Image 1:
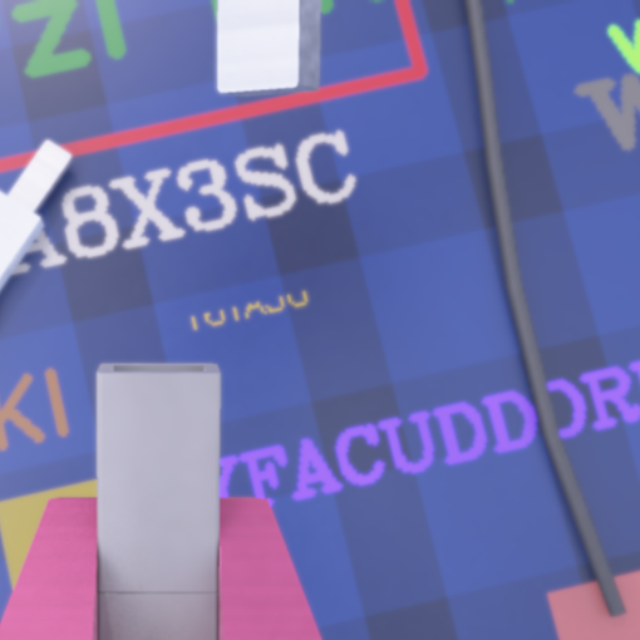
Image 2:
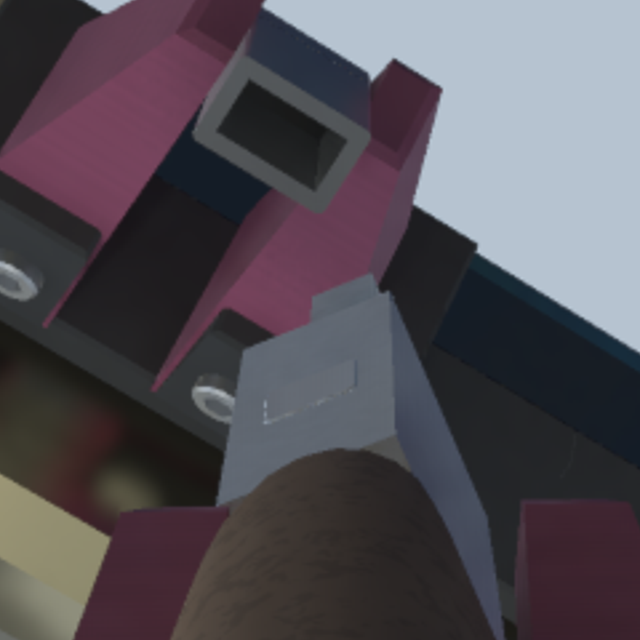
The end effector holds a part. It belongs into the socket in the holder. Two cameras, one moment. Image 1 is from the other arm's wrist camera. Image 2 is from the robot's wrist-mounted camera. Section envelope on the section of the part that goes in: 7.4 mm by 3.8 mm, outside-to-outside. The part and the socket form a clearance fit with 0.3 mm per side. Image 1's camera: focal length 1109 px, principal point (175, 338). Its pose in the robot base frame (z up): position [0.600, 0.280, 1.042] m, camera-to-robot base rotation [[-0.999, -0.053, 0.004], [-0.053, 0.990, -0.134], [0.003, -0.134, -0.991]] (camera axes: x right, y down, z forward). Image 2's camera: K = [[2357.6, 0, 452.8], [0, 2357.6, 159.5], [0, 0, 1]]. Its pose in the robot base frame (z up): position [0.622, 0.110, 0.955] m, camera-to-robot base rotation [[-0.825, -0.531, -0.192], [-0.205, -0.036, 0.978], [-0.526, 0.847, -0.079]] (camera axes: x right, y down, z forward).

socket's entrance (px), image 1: (158, 368)
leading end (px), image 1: (268, 91)
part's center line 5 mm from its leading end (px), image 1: (268, 29)
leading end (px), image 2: (366, 338)
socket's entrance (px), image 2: (282, 135)
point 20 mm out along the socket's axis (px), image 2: (270, 201)
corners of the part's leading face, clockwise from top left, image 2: (312, 295), (371, 271), (419, 382), (361, 406)
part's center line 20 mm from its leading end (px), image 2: (366, 448)
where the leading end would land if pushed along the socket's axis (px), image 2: (365, 244)
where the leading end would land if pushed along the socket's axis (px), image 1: (264, 373)
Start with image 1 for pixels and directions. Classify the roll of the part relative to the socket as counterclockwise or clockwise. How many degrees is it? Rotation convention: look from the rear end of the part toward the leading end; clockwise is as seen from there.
35° clockwise
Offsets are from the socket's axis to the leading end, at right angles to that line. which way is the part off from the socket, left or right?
right
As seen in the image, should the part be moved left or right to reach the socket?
Left
